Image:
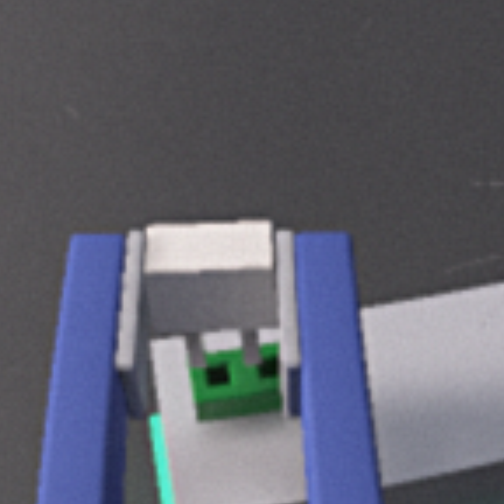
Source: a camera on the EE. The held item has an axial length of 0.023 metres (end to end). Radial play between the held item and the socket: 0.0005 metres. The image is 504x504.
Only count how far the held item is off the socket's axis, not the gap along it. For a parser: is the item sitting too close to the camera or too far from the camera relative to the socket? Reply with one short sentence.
It is too close to the camera.

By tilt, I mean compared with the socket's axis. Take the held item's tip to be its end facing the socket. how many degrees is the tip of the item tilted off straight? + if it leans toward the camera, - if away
+10°

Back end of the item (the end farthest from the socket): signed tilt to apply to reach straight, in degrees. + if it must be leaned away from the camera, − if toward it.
-10°

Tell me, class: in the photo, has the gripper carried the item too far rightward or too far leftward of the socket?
It has carried it too far leftward.

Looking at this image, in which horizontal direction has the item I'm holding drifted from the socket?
To the left.

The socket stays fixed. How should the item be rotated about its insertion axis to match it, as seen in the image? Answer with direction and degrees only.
counterclockwise 8 degrees
